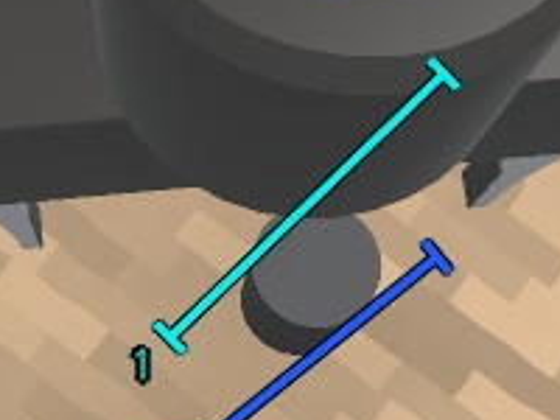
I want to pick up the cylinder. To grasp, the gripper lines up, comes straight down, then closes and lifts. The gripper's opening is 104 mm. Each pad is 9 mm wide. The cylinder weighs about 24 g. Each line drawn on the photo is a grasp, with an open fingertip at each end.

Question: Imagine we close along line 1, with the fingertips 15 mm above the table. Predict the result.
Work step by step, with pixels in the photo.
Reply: Open fingertips: [169, 337] and [443, 73]
Way in: clear.
The fingers overlap it by 19 mm from their tips.
They only catch its edge, so the first finger pushes it aside.
Answer: A finger catches its edge, and pushes it aside.
